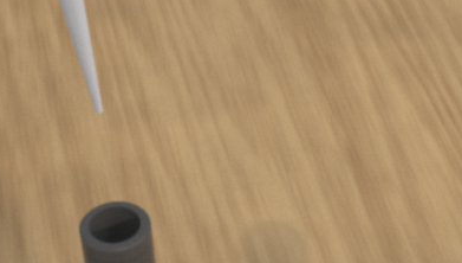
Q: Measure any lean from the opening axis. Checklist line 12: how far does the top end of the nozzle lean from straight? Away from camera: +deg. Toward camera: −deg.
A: 2°
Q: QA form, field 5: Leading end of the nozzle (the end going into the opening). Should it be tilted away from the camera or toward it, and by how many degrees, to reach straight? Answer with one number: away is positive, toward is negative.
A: 2°
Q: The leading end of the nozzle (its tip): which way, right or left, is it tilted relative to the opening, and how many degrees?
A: Right, 5°
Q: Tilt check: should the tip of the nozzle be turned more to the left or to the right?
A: left
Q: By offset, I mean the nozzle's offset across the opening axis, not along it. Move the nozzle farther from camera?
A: No
